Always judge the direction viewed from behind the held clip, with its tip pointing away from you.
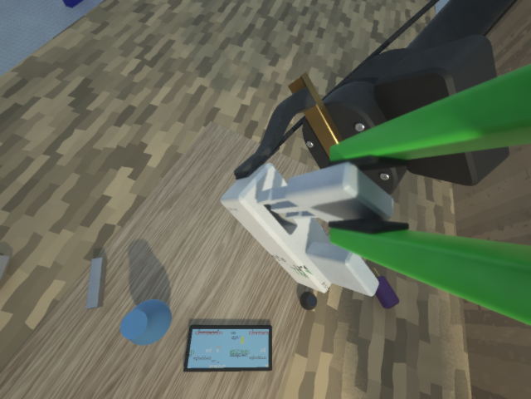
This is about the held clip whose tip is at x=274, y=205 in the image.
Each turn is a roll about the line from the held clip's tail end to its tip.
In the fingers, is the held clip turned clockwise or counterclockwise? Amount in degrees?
24° clockwise
